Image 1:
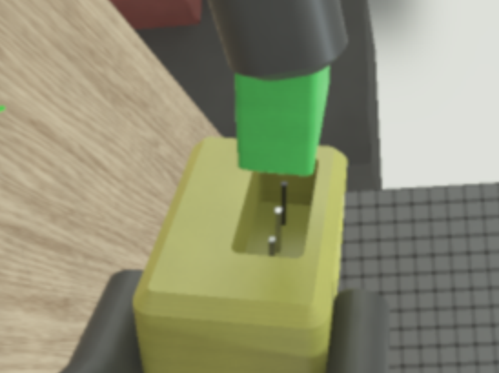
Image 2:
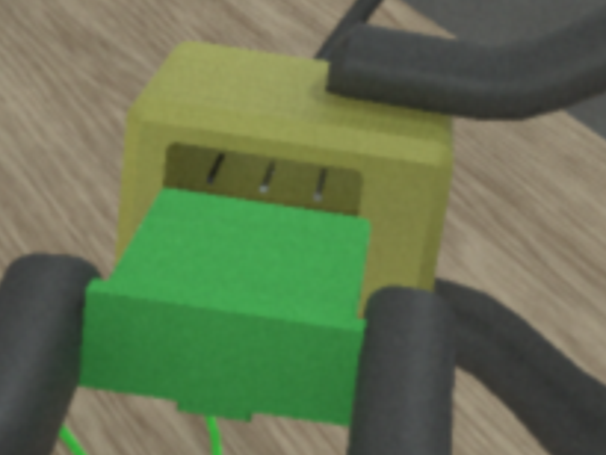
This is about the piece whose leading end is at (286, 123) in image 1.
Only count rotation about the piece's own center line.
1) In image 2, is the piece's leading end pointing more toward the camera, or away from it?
Away

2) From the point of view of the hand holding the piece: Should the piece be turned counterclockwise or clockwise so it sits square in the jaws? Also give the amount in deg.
3.5° counterclockwise
